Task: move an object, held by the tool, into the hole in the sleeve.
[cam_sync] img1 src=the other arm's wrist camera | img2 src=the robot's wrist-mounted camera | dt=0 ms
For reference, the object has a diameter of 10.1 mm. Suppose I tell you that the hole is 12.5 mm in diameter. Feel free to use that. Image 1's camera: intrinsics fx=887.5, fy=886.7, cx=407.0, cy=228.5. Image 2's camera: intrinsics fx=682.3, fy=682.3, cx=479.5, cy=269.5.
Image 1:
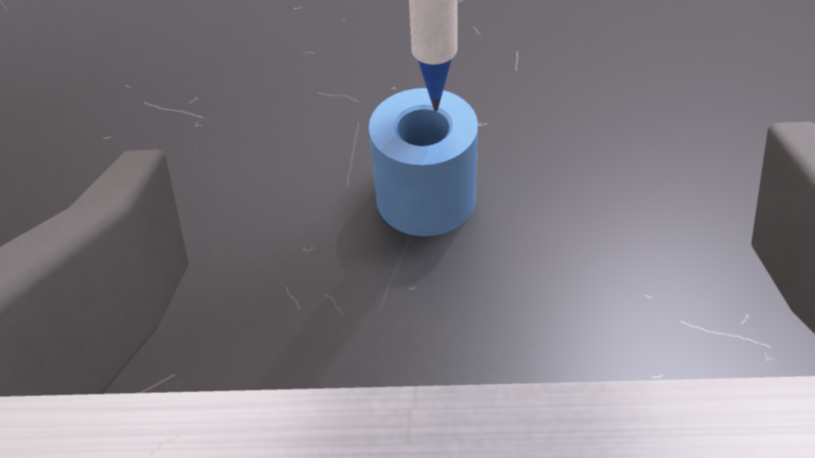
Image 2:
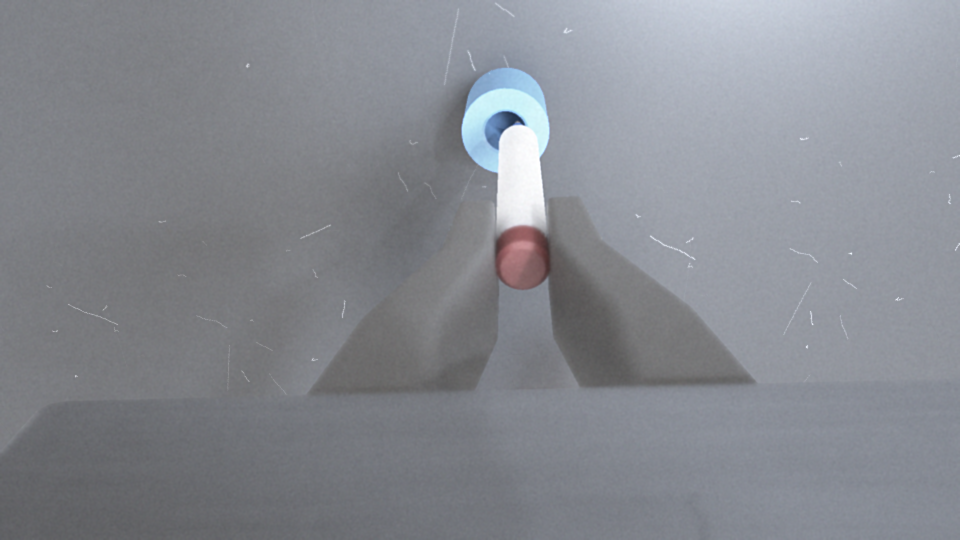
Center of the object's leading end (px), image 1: (435, 109)
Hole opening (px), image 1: (423, 125)
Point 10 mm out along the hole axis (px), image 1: (421, 93)
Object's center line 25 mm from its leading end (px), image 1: (433, 24)
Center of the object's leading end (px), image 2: (517, 123)
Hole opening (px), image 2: (505, 132)
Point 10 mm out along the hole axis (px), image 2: (505, 143)
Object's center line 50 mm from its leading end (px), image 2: (519, 188)
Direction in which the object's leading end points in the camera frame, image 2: [0.04, -0.49, 0.87]
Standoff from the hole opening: 1.4 mm
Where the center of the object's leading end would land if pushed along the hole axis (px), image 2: (517, 121)
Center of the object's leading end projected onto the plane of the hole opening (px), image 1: (436, 113)
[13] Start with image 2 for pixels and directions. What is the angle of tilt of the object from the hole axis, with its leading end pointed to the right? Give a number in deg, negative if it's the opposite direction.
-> 0
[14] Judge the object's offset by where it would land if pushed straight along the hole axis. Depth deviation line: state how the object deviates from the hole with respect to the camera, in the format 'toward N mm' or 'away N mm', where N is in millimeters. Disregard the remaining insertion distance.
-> toward 3.1 mm
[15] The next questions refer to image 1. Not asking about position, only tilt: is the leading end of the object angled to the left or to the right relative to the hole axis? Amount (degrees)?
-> 0°
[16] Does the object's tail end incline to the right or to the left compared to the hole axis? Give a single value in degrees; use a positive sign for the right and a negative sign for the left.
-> 0
